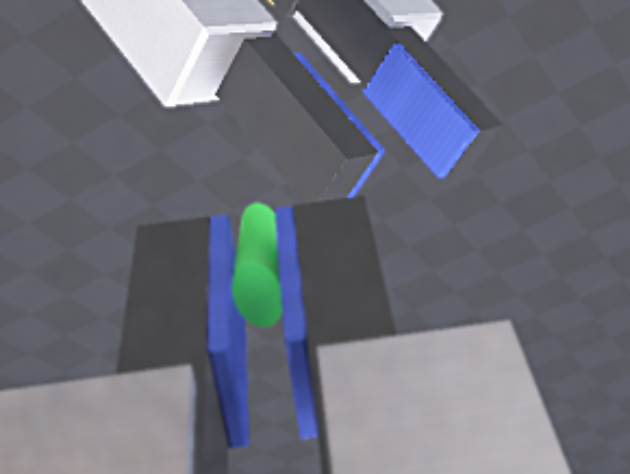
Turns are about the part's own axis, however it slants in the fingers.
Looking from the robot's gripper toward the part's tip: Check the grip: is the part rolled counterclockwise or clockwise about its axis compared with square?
Counterclockwise
